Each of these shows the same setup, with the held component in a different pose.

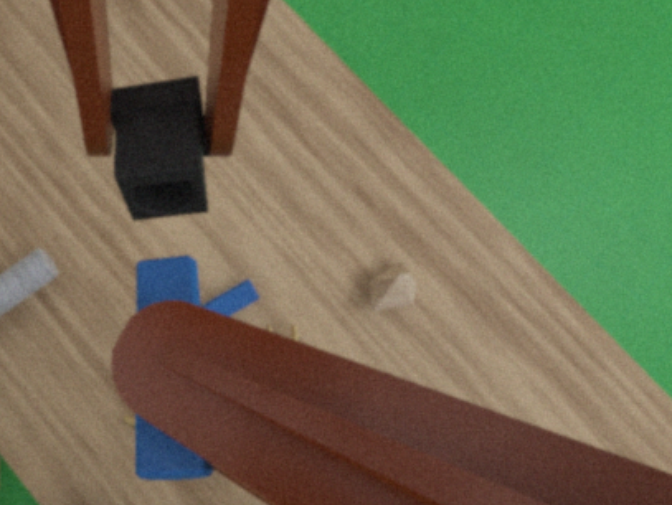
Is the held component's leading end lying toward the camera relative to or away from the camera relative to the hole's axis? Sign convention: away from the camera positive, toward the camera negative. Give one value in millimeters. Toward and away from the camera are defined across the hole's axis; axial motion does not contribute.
0

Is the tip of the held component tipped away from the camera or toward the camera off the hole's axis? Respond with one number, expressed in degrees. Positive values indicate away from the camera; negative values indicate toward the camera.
0

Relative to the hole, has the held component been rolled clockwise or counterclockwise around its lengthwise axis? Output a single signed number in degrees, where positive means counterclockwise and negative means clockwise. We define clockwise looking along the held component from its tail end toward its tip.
0

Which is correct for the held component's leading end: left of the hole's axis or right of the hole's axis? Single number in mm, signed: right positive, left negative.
0

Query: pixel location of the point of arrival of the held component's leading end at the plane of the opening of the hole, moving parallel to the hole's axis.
(163, 196)

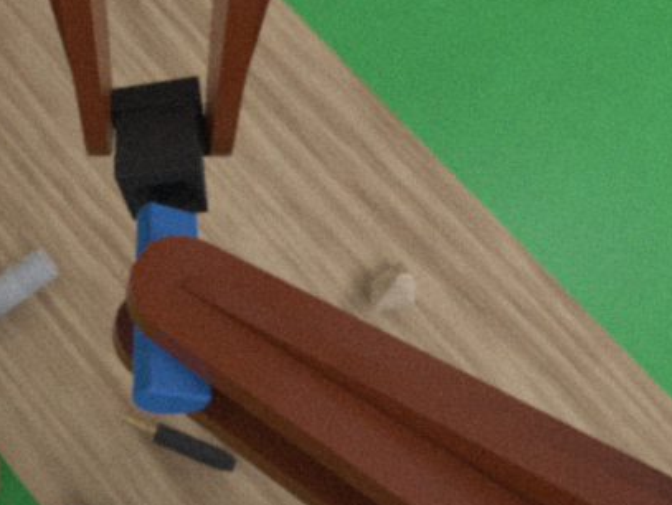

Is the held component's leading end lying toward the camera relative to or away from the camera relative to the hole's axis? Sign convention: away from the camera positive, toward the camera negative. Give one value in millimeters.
-3

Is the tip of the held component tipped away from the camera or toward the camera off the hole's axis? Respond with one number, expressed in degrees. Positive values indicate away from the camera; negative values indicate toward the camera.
+6

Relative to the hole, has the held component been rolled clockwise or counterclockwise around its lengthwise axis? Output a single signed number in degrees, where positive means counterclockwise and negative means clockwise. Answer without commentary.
-34

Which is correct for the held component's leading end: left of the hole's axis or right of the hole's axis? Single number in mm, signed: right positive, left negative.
0

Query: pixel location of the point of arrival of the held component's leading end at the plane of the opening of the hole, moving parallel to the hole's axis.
(165, 187)

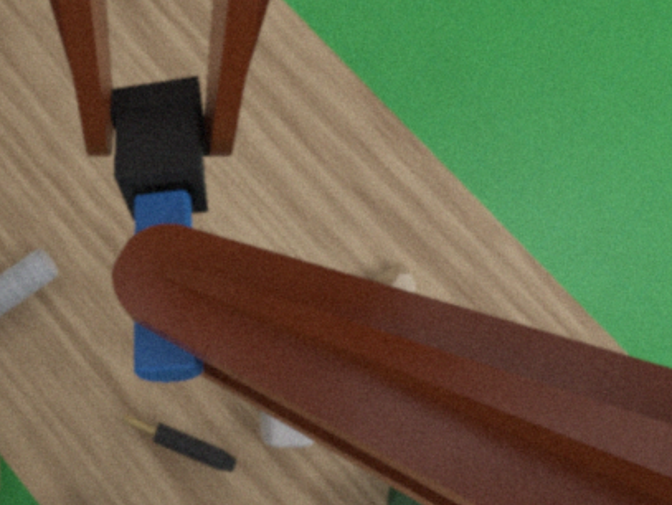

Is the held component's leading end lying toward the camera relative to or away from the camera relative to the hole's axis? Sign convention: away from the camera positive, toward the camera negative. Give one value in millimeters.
0

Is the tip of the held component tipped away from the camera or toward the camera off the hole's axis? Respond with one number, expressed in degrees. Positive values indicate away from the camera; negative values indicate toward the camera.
0

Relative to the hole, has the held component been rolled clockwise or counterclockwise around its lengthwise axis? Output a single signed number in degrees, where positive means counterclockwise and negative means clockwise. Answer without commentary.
0

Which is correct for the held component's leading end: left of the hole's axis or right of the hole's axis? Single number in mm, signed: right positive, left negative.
0

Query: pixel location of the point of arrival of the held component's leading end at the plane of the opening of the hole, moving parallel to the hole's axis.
(162, 196)

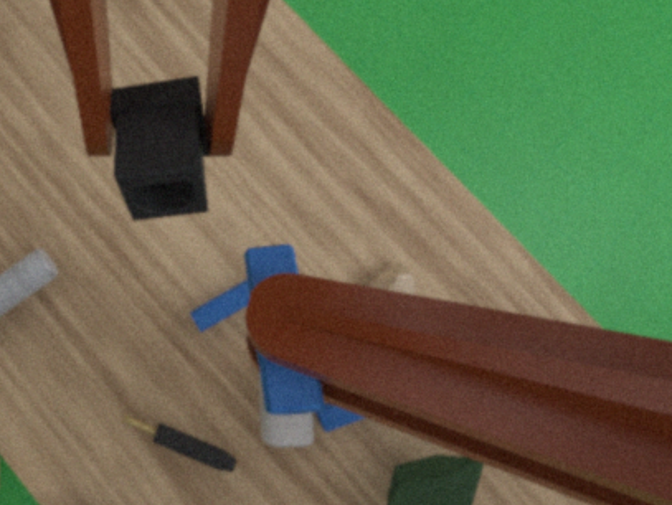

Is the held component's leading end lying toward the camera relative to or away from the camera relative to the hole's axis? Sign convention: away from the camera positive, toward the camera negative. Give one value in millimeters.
+23

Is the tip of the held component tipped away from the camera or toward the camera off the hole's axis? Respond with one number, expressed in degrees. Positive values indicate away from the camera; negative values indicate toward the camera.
-4

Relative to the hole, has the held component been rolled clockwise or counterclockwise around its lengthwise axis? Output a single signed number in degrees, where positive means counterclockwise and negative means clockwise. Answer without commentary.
-1

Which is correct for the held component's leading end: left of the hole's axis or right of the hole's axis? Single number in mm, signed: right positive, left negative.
+22

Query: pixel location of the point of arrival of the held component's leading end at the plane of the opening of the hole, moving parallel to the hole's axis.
(266, 238)

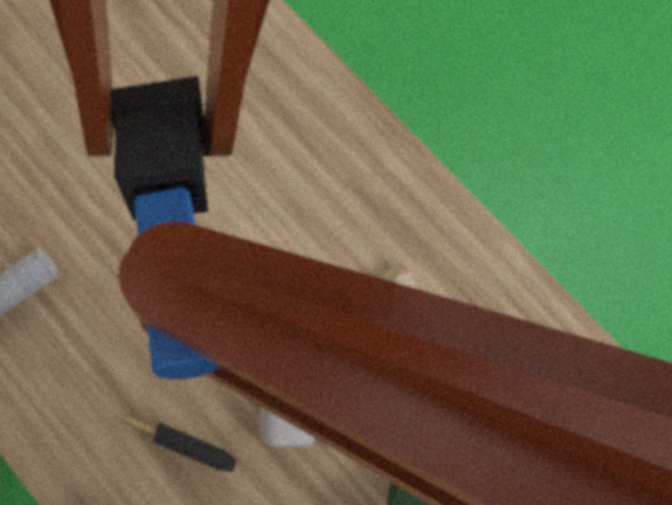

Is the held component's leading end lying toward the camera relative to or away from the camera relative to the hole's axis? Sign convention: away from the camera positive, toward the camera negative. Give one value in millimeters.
0

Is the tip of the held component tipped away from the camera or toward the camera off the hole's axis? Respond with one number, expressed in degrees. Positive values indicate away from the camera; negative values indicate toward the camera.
+3

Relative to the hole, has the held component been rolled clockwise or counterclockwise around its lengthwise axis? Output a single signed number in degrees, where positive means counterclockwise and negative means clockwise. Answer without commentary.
0

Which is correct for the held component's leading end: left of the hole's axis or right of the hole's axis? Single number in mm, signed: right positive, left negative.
0

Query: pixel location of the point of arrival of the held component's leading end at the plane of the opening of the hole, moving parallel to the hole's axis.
(162, 196)

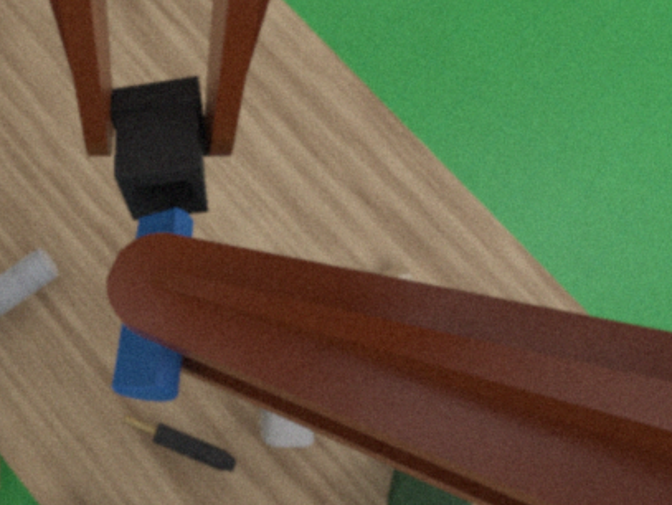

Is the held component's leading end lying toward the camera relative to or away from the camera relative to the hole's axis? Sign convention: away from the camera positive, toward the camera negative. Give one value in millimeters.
+4

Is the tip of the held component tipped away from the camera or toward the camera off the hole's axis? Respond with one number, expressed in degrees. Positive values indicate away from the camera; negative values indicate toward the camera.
-1

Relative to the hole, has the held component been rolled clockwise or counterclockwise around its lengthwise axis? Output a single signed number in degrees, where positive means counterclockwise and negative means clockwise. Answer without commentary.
+26

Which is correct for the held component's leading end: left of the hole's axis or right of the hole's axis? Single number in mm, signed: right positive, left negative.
0

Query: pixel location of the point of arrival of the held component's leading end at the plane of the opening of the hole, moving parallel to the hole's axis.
(165, 205)

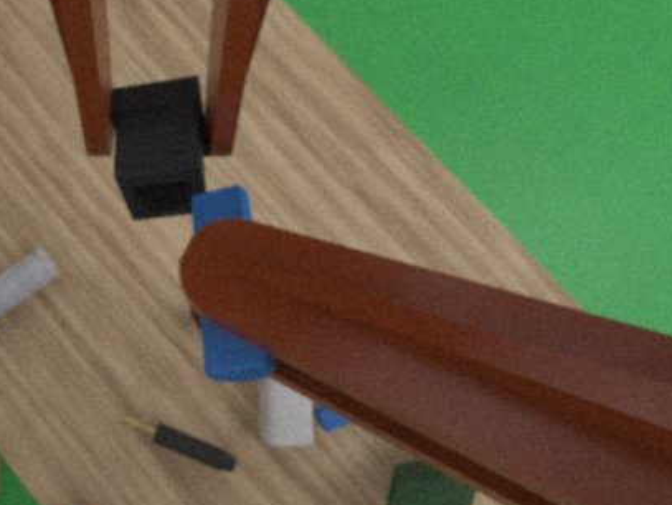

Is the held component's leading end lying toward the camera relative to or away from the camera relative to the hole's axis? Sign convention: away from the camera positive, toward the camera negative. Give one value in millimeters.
0

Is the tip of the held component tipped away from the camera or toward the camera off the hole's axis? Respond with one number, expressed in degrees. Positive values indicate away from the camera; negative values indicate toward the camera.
0

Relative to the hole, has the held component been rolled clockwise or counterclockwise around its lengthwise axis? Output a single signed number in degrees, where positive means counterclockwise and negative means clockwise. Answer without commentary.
+11

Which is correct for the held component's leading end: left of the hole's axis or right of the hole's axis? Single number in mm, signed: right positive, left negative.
+12

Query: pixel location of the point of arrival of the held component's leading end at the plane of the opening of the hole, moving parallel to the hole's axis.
(218, 190)
